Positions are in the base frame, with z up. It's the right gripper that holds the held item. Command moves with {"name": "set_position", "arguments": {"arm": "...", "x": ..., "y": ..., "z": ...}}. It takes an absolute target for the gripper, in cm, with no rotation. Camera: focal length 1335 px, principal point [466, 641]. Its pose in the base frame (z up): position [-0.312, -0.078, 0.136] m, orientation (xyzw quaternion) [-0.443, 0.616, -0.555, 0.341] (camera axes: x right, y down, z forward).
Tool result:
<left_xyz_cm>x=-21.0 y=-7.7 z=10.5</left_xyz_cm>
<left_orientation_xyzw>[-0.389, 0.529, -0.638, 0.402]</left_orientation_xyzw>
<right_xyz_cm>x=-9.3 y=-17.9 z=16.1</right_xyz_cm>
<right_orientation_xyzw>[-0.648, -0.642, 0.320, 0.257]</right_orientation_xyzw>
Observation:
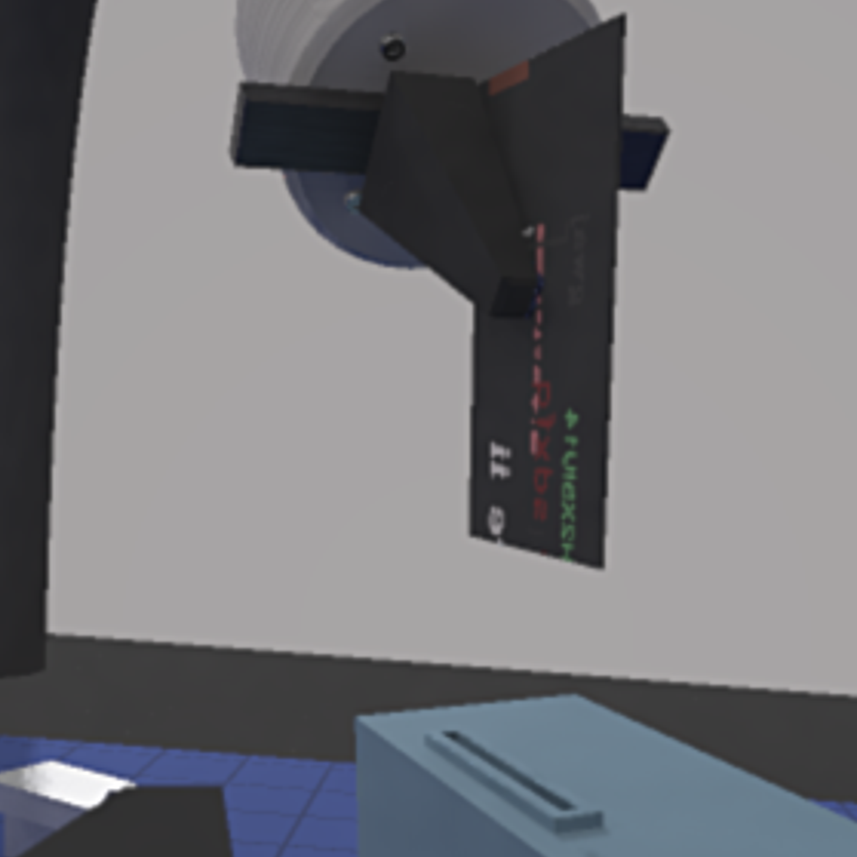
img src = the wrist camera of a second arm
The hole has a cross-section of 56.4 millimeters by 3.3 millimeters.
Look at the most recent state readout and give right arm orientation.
[-0.648, -0.642, 0.320, 0.257]

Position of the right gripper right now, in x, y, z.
x=-9.3 y=-17.9 z=16.1
